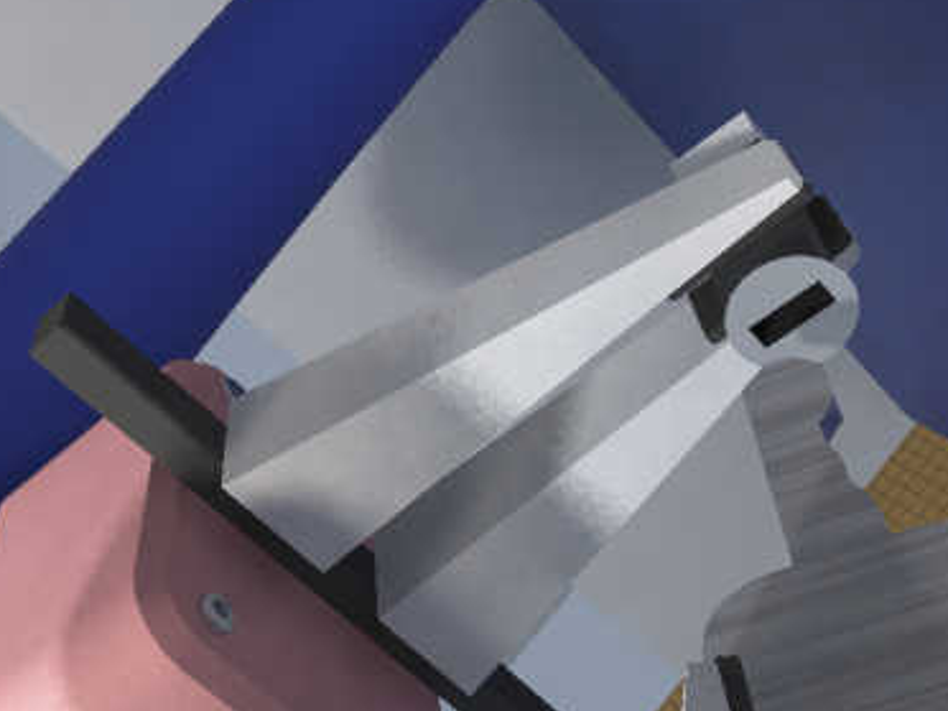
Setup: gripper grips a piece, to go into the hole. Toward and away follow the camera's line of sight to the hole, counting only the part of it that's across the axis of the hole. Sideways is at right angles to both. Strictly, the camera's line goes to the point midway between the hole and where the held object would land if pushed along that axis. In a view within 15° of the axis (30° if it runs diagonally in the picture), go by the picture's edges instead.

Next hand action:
Swing the piece's back end 2° away from the viewer, pivoting on its leading end. Twist it 17° anticlockwise, as seen from its back end. Shift the piece 3 mm to the right and 2 mm away from the viewer. Then guide it straight in.
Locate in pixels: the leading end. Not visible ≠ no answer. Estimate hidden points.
x=780, y=371
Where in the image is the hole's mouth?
x=792, y=314
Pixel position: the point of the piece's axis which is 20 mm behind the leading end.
x=821, y=489
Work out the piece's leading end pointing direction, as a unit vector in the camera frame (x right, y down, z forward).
[0.01, -0.43, 0.90]
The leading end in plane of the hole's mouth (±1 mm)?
No
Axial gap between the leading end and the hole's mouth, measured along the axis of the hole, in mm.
12 mm
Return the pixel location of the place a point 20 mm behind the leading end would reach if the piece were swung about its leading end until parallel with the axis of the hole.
x=831, y=494
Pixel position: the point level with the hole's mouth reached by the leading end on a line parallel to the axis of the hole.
x=756, y=311
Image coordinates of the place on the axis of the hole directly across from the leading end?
x=819, y=374
